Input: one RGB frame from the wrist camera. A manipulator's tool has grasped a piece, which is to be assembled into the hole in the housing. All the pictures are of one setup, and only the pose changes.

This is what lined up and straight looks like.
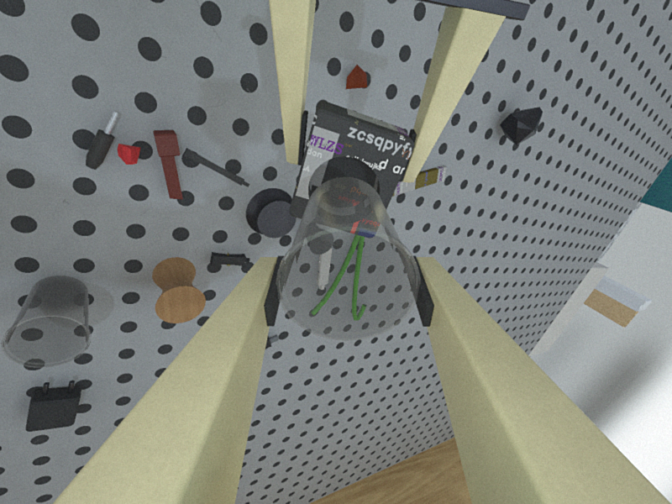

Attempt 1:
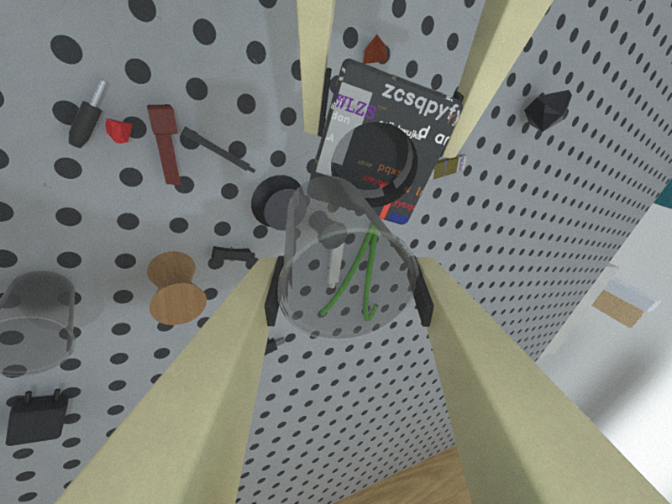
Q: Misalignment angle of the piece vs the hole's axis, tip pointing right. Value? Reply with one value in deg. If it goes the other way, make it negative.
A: -9.4

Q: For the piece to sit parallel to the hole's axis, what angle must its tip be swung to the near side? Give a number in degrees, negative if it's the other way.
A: -2.3
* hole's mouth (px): (374, 167)

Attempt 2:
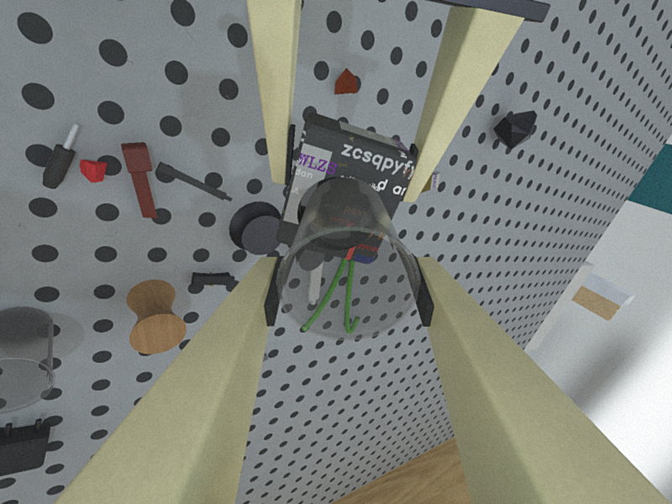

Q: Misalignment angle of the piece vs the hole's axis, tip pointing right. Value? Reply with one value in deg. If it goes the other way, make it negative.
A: 2.4

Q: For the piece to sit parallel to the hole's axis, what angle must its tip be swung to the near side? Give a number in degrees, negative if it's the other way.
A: 0.4
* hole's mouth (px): (338, 215)

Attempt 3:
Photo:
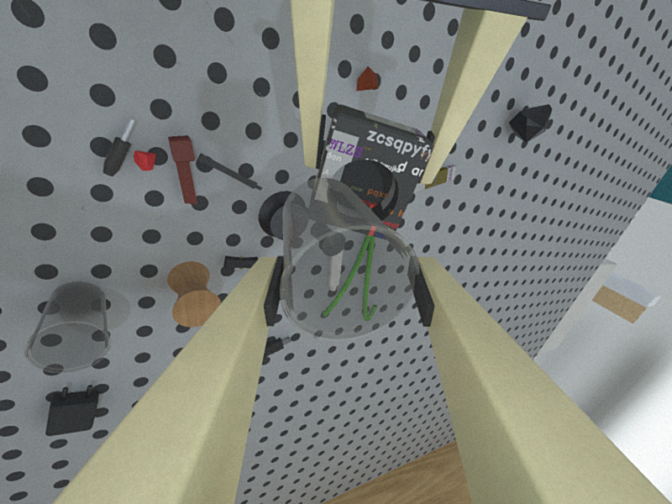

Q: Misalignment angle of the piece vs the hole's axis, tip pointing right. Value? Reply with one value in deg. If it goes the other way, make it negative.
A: -12.6
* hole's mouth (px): (362, 195)

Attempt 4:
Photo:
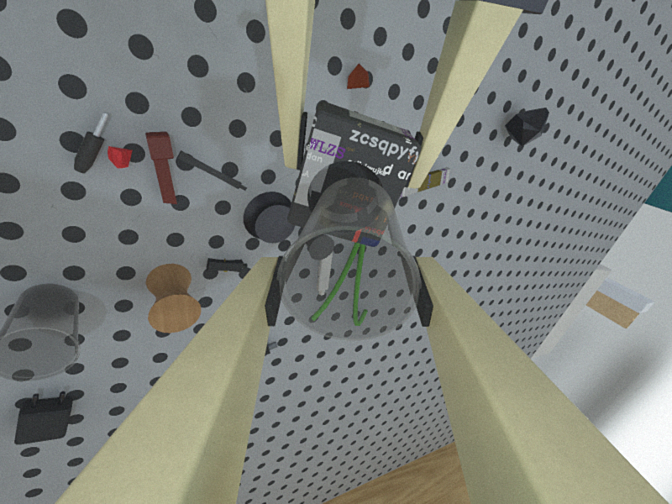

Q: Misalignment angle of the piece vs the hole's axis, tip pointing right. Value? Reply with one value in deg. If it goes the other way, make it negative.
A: 4.9

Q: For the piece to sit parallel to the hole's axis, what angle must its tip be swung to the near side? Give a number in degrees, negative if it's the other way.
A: 0.8
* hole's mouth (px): (345, 198)

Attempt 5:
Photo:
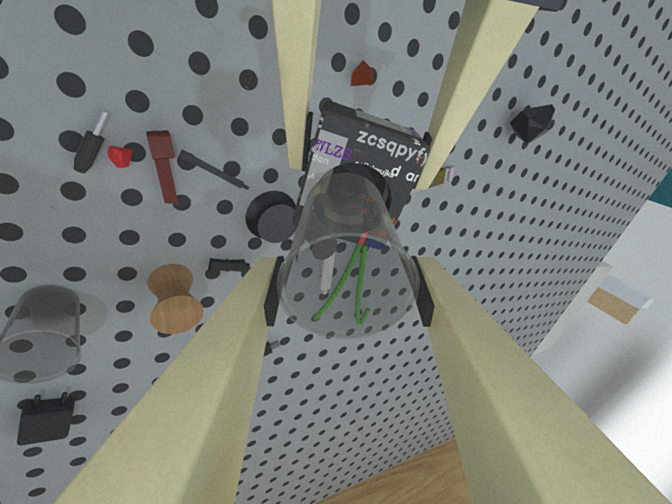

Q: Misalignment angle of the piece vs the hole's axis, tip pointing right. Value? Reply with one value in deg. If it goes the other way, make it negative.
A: -0.1

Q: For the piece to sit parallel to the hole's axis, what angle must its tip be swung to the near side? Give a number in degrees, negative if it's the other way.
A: -2.8
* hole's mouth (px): (352, 201)

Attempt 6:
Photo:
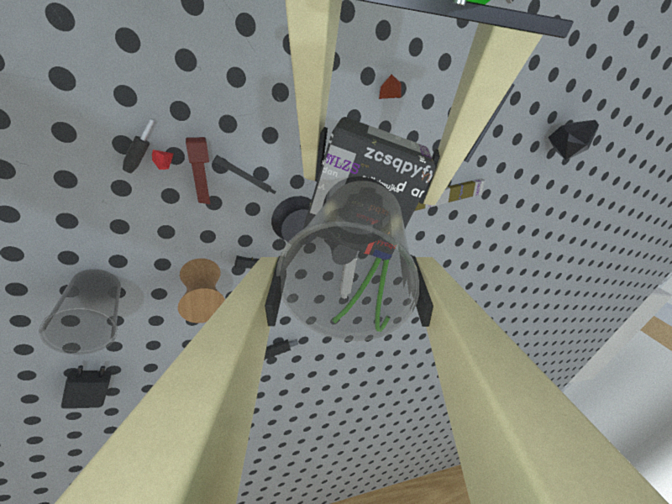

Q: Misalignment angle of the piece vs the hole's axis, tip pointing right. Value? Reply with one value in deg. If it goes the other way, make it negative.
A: 2.2

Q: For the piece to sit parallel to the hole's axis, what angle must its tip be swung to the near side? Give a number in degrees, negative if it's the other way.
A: 2.7
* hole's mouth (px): (359, 212)

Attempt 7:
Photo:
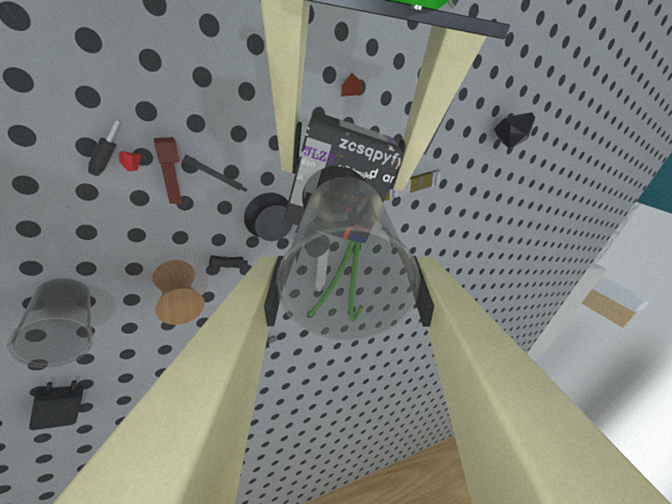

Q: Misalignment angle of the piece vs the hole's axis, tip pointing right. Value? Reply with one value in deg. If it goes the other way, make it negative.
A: 0.0

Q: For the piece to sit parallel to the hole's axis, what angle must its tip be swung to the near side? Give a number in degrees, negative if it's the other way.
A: 0.0
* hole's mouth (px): (336, 199)
